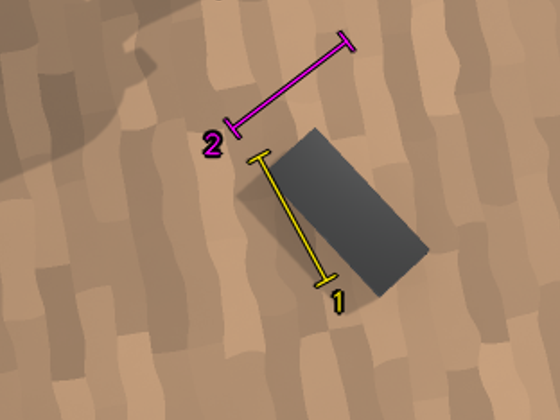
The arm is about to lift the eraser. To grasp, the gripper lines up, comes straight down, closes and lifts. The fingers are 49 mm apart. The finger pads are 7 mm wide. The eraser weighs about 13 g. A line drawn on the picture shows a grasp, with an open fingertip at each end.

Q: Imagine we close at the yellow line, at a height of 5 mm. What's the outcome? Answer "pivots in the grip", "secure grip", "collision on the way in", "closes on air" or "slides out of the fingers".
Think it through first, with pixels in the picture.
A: Open fingertips: (258, 156) and (326, 280)
Way in: clear.
The fingers overlap it by 8 mm from their tips.
They meet a corner or a slope.
That's too steep for friction to hold.
Answer: slides out of the fingers
